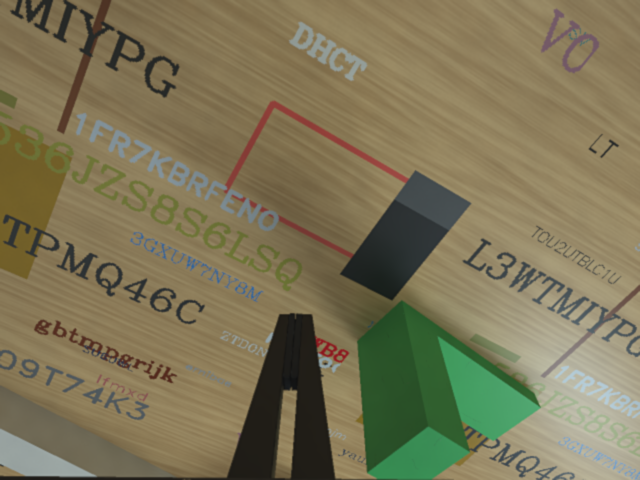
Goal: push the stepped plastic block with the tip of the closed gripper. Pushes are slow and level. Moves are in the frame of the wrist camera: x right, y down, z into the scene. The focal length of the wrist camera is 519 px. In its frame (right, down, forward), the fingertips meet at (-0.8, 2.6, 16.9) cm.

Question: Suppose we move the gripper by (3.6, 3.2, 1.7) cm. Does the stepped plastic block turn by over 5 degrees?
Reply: No.

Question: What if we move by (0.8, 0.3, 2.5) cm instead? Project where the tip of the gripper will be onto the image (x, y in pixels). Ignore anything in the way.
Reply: (321, 316)

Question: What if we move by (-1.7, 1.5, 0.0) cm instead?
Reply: (243, 364)
